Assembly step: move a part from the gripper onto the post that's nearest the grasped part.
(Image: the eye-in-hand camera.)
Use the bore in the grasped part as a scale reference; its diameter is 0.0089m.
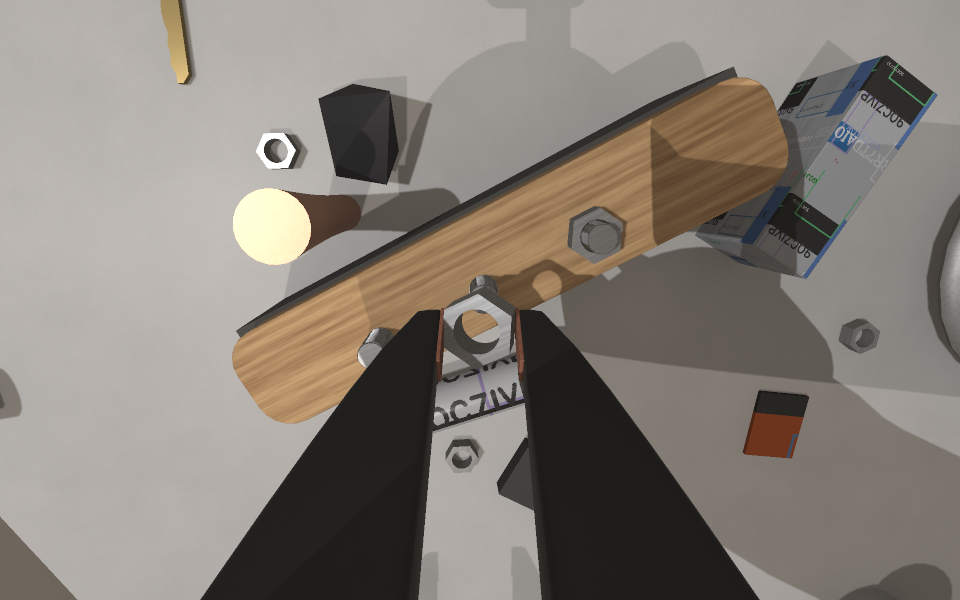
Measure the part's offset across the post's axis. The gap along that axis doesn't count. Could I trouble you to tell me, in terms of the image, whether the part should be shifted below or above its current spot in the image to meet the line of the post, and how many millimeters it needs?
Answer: Below, 3 mm
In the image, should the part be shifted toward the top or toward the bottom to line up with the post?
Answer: Toward the bottom
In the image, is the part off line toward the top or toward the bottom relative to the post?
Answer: Toward the top
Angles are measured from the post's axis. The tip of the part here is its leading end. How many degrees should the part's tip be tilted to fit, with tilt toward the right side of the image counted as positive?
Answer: -11°
